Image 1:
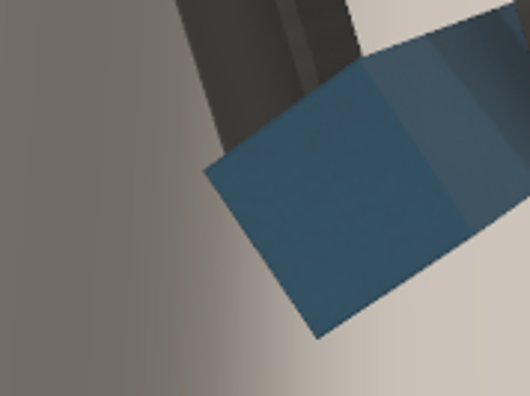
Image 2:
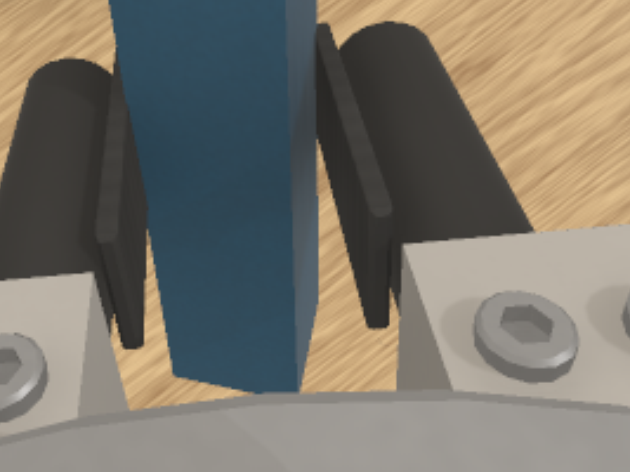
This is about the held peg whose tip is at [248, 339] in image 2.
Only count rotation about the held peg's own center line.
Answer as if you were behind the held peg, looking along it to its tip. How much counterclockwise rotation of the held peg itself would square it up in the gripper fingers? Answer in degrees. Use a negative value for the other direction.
17.8
